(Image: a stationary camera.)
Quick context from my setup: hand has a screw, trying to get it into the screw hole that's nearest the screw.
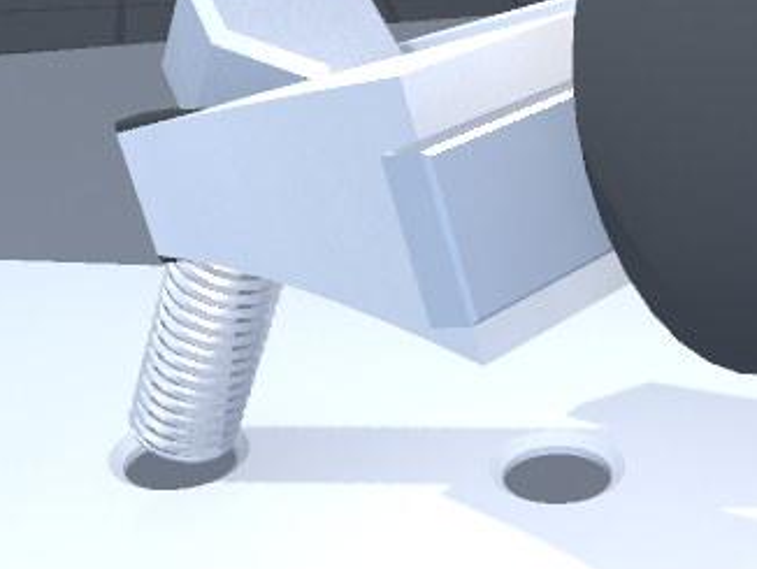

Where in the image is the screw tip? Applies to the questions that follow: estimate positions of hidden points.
[182, 428]
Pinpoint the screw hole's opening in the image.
[179, 452]
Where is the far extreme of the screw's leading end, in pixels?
[181, 395]
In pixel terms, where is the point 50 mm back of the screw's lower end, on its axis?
[258, 155]
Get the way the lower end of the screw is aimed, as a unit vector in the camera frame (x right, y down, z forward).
[-0.37, 0.75, 0.55]
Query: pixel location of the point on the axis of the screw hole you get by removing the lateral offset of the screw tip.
[176, 425]
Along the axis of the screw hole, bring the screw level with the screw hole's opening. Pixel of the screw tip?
[186, 455]
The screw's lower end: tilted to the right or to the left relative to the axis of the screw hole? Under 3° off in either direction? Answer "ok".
Left
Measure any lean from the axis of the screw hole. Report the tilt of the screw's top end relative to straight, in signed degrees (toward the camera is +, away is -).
+14.3°
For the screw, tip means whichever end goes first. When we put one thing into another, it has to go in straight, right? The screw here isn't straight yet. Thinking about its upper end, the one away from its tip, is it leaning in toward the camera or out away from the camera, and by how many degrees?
In toward the camera, 14.3 degrees.
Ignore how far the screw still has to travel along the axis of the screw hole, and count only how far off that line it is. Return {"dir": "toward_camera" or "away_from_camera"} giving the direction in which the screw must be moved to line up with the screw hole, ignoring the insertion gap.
{"dir": "away_from_camera"}
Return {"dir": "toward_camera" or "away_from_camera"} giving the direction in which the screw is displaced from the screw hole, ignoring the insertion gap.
{"dir": "toward_camera"}
